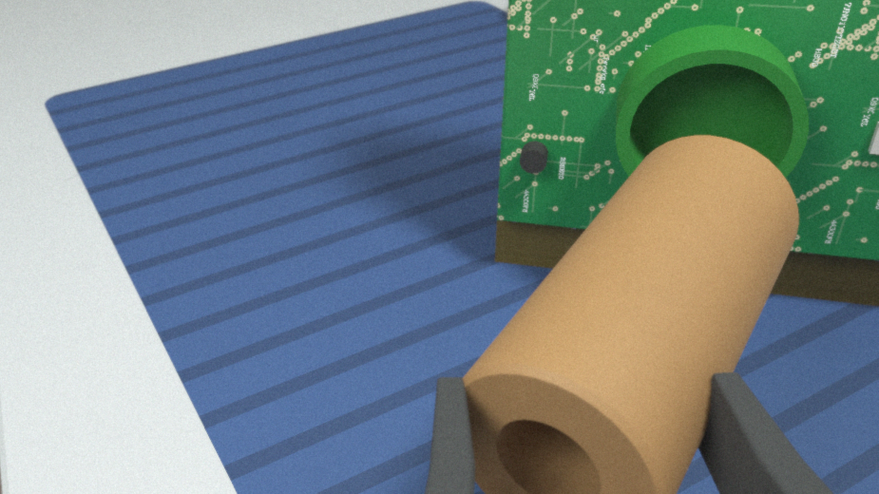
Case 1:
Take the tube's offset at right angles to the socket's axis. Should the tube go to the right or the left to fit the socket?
It should go to the right.
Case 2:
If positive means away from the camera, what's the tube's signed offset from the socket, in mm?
-5 mm
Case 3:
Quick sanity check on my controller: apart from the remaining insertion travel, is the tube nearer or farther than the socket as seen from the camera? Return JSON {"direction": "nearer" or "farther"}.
{"direction": "nearer"}
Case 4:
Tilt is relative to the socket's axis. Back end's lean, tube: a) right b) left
b
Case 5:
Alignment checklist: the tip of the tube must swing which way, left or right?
left
